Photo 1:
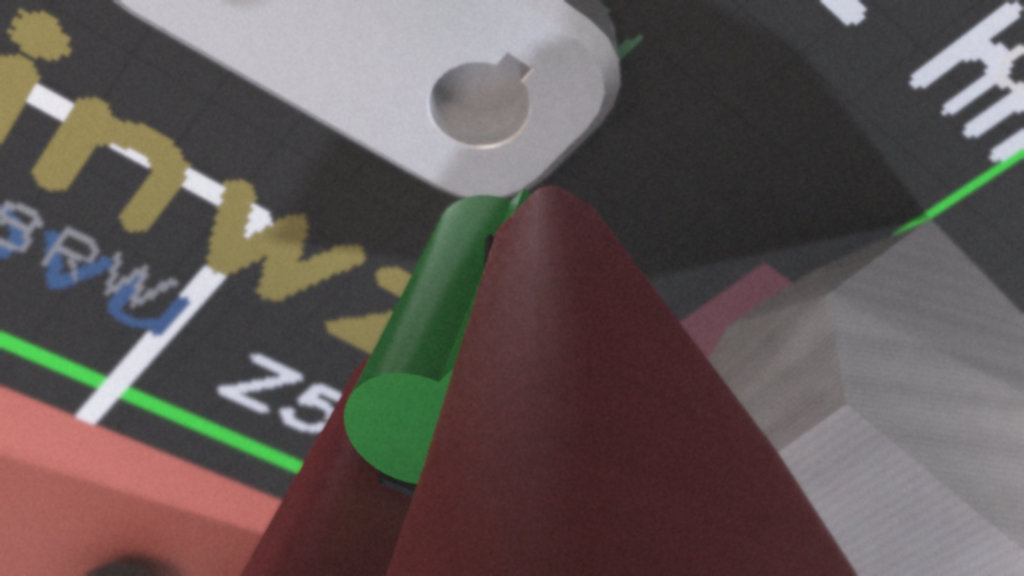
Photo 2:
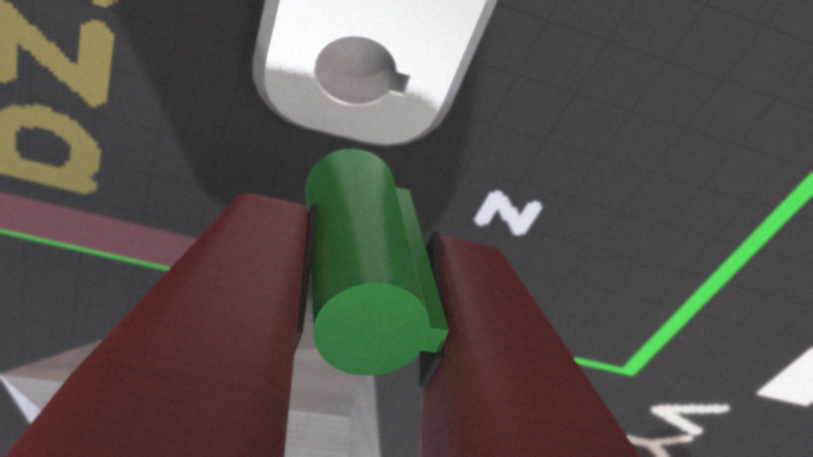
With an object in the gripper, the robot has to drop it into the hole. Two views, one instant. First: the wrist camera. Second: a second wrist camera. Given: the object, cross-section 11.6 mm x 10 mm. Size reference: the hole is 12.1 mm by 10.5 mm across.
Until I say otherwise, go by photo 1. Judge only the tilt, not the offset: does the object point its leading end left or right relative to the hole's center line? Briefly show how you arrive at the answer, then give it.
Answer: Leading end at [489, 244]
20 mm back along its center line: [434, 379]
If it were straight, that would be at [484, 422]
The difference has a component of 51.3 px left
At about 13.31 px/mm, that's 51.3 / 13.31 = 3.9 mm
Its back end leans asin(3.9 / 20) = 11° that way, so its leading end points right
Answer: Right
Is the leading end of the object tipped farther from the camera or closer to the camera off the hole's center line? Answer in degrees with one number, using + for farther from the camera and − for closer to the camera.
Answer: 12
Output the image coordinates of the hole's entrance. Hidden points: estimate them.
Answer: [479, 106]
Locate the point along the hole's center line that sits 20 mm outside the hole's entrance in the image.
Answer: [473, 236]
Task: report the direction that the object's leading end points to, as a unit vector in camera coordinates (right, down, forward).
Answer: [0.19, -0.54, 0.82]
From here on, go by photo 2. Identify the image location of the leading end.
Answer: [350, 189]
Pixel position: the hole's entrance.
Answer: [355, 72]
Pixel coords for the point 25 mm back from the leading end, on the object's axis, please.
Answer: [370, 325]
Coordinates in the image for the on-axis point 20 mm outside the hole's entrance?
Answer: [347, 174]
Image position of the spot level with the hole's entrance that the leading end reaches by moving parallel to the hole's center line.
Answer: [358, 81]
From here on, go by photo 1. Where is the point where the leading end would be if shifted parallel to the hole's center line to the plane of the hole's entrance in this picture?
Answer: [493, 108]
